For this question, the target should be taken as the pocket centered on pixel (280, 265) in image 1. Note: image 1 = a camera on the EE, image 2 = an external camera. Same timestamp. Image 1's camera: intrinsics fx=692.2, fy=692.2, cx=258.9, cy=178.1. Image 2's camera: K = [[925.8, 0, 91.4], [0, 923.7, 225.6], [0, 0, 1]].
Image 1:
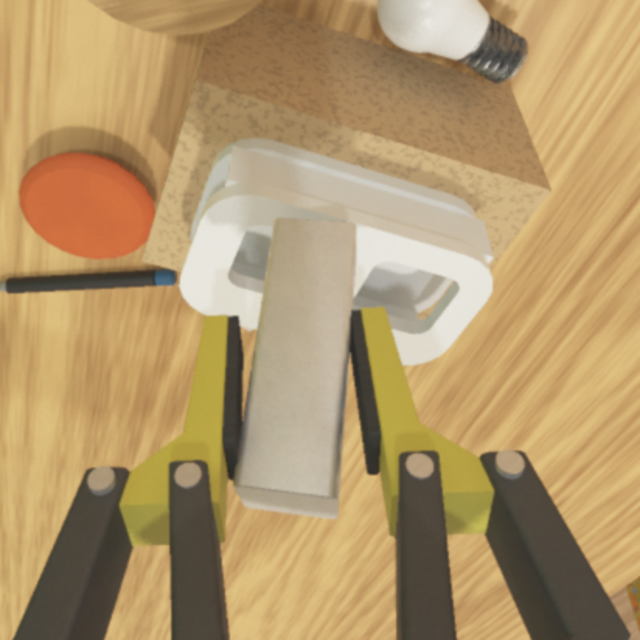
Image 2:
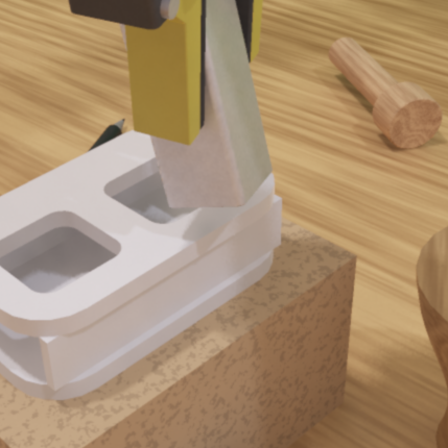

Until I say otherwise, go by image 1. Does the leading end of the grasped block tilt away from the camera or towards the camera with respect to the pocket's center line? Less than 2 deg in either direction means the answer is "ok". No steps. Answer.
towards

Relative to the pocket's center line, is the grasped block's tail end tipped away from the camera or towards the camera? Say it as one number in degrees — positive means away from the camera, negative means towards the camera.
15

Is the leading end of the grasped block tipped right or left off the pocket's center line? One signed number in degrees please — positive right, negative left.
4

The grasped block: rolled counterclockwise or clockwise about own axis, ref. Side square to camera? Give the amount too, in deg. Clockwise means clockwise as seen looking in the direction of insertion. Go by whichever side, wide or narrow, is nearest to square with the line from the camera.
6 deg counterclockwise

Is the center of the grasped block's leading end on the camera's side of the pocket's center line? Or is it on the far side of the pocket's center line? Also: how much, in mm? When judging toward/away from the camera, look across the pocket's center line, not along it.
20.3 mm to the camera's side

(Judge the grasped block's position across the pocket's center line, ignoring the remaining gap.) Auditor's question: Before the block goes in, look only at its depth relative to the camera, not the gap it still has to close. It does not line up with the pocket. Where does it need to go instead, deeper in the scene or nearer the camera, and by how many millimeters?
Deeper in the scene, 20.3 mm

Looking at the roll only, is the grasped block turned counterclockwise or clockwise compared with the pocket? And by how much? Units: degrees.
22 deg counterclockwise
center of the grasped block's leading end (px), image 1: (316, 240)
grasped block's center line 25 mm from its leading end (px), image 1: (305, 336)
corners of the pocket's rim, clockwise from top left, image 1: (250, 220), (341, 247), (308, 306), (223, 283)
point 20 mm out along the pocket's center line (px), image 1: (276, 322)
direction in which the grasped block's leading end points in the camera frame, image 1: [0.14, -0.81, 0.58]
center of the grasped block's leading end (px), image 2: (221, 188)
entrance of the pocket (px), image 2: (165, 187)
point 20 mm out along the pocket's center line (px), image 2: (162, 118)
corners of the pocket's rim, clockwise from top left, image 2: (95, 188), (168, 150), (237, 185), (163, 228)
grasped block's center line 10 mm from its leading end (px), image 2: (211, 149)
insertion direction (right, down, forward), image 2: [0.09, 0.81, 0.58]
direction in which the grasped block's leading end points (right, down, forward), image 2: [0.27, 0.88, 0.38]
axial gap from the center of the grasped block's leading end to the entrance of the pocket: 10.6 mm
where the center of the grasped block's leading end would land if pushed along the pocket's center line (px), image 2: (221, 225)
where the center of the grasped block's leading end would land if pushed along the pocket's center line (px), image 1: (316, 212)

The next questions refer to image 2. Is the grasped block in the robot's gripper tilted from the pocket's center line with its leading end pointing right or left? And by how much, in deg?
11 deg right

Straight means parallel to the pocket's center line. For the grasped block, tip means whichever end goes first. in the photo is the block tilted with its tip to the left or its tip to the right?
right

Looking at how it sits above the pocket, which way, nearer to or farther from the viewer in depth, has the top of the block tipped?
Away from the viewer

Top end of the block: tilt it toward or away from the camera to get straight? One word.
toward
